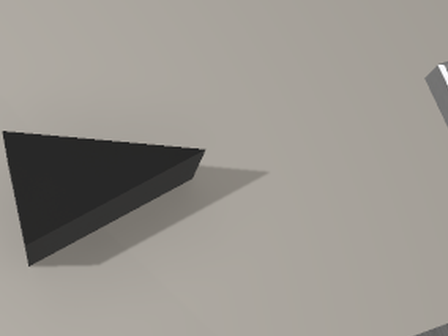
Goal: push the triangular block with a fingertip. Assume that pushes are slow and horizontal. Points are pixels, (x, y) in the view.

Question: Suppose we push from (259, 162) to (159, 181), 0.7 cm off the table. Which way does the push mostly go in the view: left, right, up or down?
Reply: left

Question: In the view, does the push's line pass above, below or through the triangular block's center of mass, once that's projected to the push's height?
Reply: Through it

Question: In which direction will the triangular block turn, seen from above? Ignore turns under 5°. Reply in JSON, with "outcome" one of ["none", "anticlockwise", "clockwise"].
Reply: {"outcome": "none"}
